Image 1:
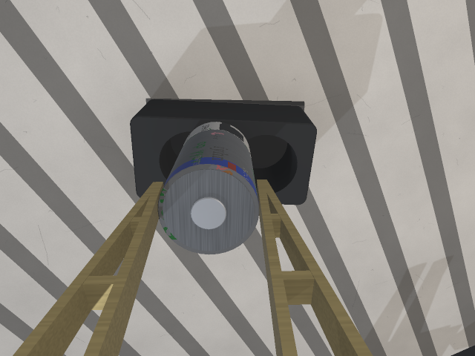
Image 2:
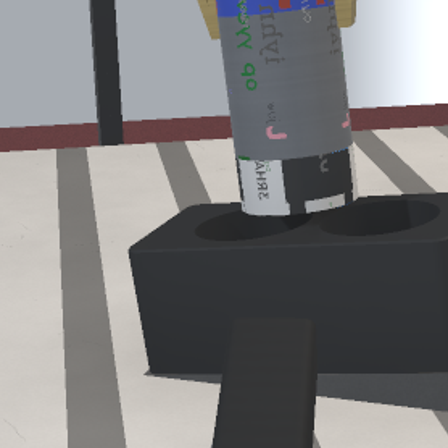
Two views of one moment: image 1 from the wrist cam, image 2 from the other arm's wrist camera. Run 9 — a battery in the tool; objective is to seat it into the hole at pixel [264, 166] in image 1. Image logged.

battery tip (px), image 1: (216, 154)
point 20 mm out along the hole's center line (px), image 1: (268, 183)
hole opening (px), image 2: (379, 217)
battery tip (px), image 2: (300, 203)
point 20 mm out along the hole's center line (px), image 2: (370, 145)
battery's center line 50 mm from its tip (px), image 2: (279, 24)
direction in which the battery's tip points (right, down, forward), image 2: [0.10, 0.98, 0.19]
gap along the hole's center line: 3.1 mm
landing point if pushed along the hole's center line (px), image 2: (302, 214)
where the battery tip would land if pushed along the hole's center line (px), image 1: (216, 152)
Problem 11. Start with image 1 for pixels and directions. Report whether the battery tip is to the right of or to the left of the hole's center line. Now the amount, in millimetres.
left, 23.7 mm
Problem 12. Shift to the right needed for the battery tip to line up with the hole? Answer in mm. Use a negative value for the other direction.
+23.7
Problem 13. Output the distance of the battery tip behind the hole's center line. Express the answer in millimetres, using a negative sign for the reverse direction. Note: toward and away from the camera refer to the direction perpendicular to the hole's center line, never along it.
-9.0
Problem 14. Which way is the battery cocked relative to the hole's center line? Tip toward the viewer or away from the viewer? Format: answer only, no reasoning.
away
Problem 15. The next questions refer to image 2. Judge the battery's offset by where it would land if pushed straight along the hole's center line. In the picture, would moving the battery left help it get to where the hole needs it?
No
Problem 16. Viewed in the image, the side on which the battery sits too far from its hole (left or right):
Left
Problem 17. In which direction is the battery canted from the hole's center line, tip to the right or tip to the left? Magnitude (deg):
left, 1°
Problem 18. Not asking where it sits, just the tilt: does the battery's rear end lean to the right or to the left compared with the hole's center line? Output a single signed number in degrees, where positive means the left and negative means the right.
-1
